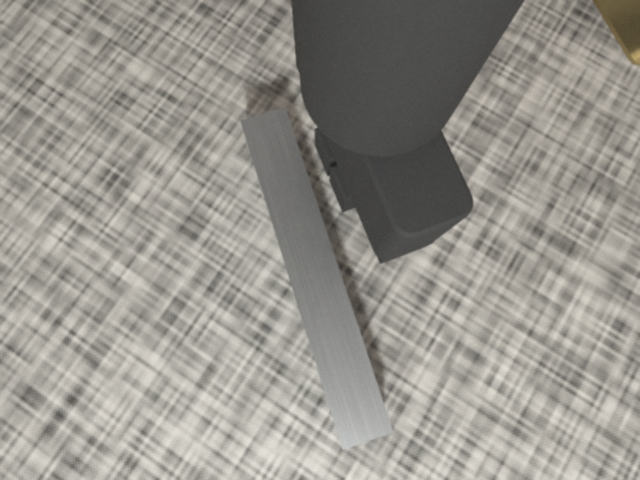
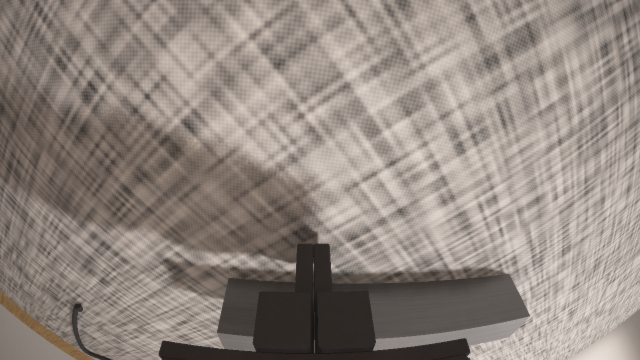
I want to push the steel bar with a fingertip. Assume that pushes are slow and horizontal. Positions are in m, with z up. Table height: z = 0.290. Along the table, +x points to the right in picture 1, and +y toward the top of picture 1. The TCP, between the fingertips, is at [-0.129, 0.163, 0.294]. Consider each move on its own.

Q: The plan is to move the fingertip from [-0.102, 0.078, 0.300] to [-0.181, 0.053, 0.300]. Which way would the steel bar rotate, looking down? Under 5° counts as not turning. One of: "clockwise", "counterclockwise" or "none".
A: clockwise

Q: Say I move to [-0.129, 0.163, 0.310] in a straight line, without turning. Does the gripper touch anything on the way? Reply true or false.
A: false

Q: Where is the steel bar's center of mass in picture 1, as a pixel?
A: [312, 270]

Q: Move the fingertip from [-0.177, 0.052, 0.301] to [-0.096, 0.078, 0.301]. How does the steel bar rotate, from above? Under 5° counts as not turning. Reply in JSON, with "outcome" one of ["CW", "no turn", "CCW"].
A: {"outcome": "CCW"}

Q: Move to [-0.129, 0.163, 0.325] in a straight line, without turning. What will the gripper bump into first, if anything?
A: Nothing

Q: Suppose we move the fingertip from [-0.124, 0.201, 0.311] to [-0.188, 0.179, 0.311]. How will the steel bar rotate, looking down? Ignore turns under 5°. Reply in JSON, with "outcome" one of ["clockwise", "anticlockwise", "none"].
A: {"outcome": "anticlockwise"}

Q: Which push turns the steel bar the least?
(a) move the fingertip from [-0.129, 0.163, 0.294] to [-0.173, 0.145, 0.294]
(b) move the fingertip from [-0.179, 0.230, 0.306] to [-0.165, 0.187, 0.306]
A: (b)

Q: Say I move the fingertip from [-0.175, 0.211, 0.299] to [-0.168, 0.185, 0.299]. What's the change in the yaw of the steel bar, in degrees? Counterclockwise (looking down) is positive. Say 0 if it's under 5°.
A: 0
